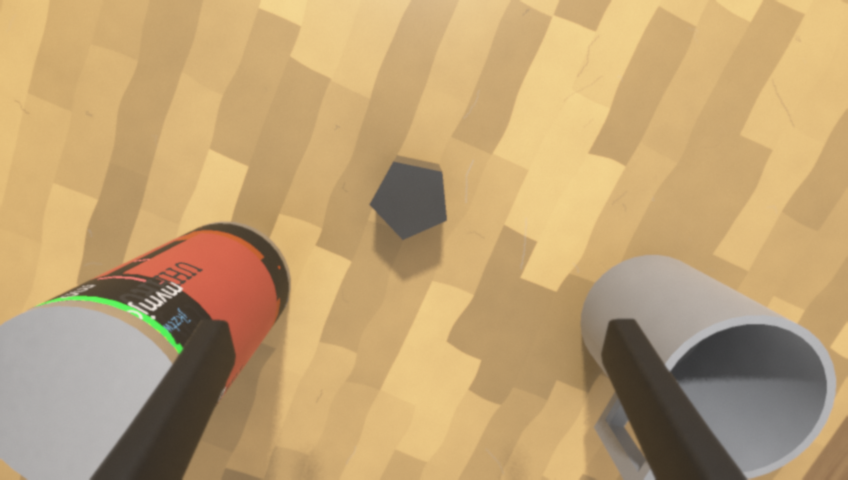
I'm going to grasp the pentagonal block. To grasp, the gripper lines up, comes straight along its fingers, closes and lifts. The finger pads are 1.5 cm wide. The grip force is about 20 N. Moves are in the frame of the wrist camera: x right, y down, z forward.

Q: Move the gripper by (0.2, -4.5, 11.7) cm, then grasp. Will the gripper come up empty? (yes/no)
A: no

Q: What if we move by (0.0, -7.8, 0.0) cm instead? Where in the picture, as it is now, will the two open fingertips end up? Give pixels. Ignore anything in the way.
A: (232, 15) and (604, 17)

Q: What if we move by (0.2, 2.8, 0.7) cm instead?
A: (250, 444) and (600, 442)

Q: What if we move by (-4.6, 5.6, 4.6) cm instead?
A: (149, 479) and (417, 477)

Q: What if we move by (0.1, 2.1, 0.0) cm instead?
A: (238, 427) and (610, 425)

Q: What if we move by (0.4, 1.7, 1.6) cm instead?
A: (271, 390) and (599, 388)

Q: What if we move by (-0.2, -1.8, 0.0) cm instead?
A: (224, 266) and (597, 265)
